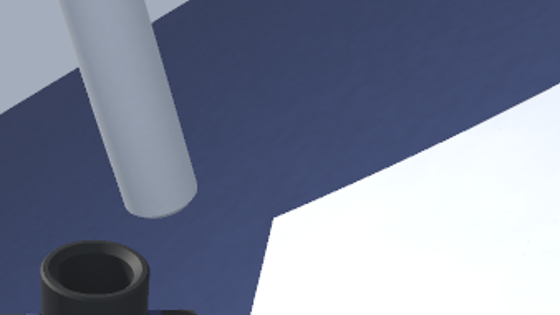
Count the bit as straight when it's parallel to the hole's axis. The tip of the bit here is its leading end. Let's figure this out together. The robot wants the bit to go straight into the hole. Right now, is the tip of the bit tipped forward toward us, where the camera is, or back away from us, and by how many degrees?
Back away from us, 3 degrees.
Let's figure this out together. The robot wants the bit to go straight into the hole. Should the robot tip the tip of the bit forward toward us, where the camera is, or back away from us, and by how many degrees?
Forward toward us, 3 degrees.
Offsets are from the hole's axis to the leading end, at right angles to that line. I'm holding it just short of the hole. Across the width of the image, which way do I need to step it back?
To the left.
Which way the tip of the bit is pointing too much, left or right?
It points too much to the right.
